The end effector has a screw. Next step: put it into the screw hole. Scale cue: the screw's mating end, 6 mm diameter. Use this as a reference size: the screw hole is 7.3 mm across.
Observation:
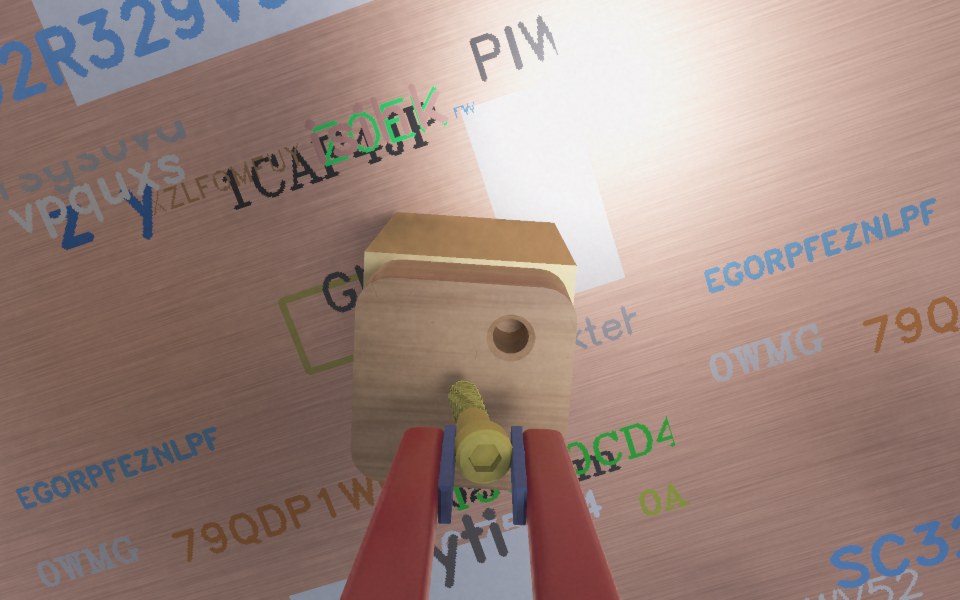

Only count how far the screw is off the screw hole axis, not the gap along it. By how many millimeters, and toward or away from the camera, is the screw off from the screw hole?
7.9 mm away from the camera.
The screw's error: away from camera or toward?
Away from the camera.
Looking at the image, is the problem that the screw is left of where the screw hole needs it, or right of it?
It's left of it.
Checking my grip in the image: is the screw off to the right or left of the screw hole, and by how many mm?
Left, 9.3 mm
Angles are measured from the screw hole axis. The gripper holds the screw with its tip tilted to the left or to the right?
The tip is tilted to the left.
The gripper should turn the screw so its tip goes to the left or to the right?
So the tip goes to the right.
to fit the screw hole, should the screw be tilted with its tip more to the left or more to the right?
right
